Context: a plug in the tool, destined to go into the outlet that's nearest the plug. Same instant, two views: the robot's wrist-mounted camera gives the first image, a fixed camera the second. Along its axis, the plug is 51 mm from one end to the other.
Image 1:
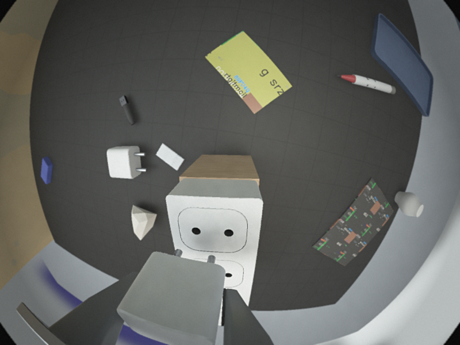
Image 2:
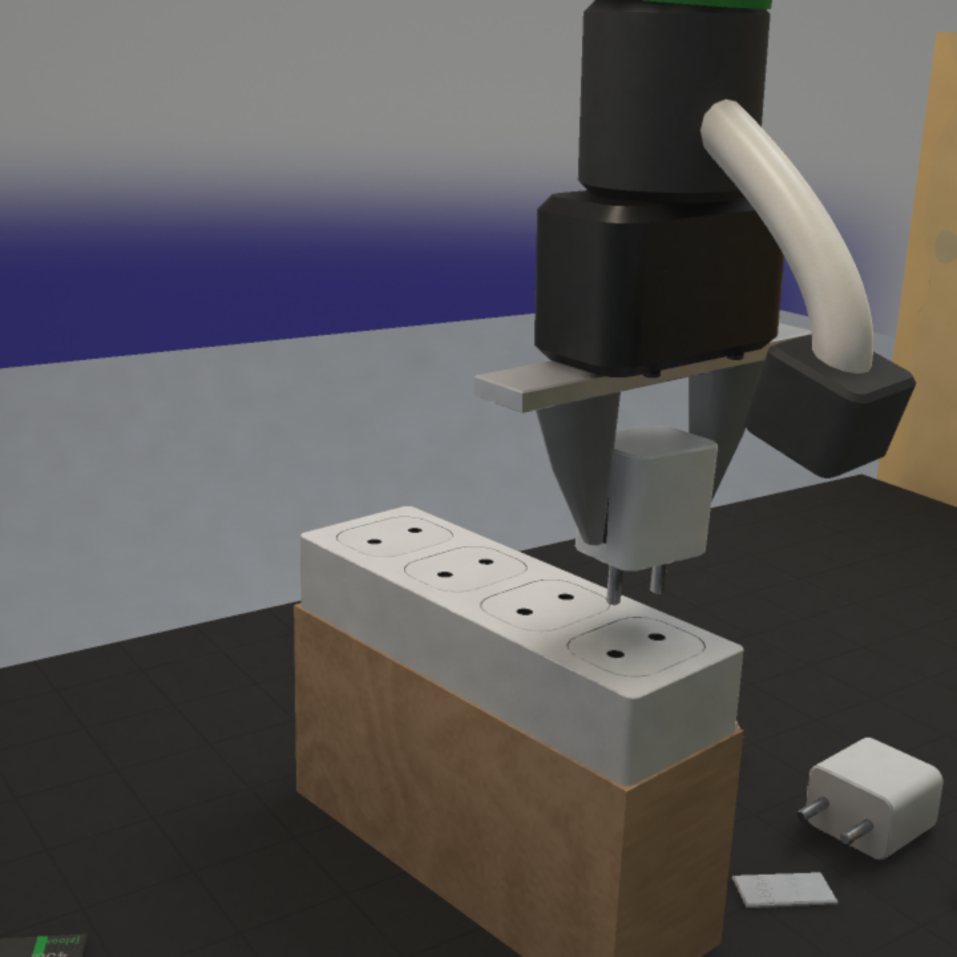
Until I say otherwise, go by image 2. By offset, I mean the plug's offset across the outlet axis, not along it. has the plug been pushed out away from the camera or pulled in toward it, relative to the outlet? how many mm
pushed out away from the camera, 12.2 mm

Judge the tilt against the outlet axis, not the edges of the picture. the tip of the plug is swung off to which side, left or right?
left

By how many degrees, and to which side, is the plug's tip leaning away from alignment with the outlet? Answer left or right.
2 degrees, left

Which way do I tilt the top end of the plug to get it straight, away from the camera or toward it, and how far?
Toward the camera, 2 degrees

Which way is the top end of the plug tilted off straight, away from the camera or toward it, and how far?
Away from the camera, 2 degrees

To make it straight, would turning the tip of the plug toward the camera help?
No

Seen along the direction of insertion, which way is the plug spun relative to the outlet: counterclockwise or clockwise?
It's spun clockwise.

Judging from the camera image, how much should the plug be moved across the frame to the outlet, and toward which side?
1.5 mm toward the right

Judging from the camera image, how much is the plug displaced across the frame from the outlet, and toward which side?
1.5 mm toward the left
